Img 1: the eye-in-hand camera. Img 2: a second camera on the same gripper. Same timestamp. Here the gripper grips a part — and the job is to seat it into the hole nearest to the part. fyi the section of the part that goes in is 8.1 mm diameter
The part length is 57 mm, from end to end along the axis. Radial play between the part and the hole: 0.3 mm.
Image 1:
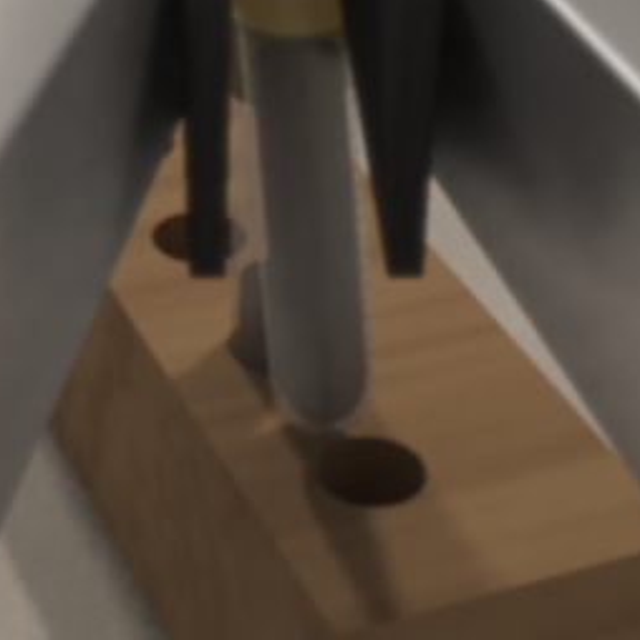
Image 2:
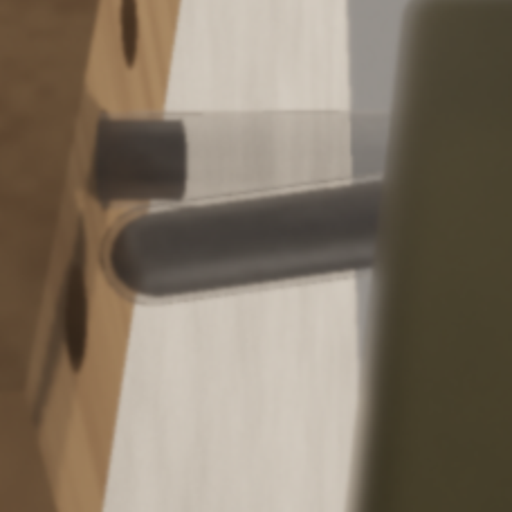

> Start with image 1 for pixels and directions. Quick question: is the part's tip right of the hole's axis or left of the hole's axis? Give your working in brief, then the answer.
Tip at x=327, y=425, hole at x=371, y=471
Gap along the axis ≈ 1.7 mm
Pushed straight in, it lands at x=326, y=443
Its miss has a component of 45.7 px left
Scale that way ≈ 12.98 px/mm
Offset = 45.7 / 12.98 = 3.5 mm
Answer: Left
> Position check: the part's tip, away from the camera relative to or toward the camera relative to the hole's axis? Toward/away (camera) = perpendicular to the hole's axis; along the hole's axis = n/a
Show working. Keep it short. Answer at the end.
Image 1: tip at x=327, y=425, hole at x=371, y=471
Image 2: tip at x=101, y=262, hole at x=76, y=318
Let g be the gap along the axis, d the offset away from image 1's camera, and s the offset to the right in image 1
s ≈ -3.5 mm
In image 1 it looks 3.2 mm out along the axis: 0.78 g + 0.62 d + 0.01 s = 3.2
In image 2 it looks 1.9 mm out along the axis: 0.98 g + 0.19 d + 0.08 s = 1.9
Solving: g = 1.6 mm, d = 3.2 mm
Answer: Away
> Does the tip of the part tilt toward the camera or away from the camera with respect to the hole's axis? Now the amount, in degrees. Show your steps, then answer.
Tip at x=327, y=425
30 mm back along its center line: x=298, y=76
If it were straight, that would be at x=342, y=91
The difference has a component of 15.7 px away from the camera
At about 6.74 px/mm, that's 15.7 / 6.74 = 2.3 mm
Its rear end leans asin(2.3 / 30) = 4° that way, so its tip points toward the camera
Answer: 4° toward
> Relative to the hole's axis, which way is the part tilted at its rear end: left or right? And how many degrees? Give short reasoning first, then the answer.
Tip at x=327, y=425
30 mm back along its center line: x=298, y=76
If it were straight, that would be at x=342, y=91
The difference has a component of 45.9 px left
At about 13.78 px/mm, that's 45.9 / 13.78 = 3.3 mm
Its rear end leans asin(3.3 / 30) = 6° that way, so its tip points right
Answer: 6° left
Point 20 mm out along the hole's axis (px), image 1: x=383, y=253
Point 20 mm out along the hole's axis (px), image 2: x=330, y=316
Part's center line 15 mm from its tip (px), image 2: x=289, y=236
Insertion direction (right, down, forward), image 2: [-1.00, 0.01, 0.00]
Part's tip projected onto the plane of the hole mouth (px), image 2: x=80, y=262
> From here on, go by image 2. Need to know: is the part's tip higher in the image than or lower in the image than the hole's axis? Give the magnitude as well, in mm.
4.4 mm higher
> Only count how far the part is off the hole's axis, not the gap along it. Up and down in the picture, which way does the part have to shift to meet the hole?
Down
